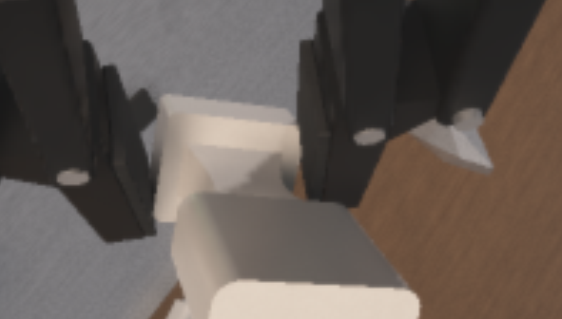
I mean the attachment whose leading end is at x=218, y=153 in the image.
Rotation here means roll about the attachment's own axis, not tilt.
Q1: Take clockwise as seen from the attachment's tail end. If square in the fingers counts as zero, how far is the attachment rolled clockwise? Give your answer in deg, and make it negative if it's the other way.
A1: 18
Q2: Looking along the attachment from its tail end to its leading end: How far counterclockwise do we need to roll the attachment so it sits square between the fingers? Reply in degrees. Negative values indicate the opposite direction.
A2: 18
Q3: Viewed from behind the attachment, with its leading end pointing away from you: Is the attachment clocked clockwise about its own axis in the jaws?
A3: Yes
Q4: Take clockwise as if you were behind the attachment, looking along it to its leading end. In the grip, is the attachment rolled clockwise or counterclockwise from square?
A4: Clockwise
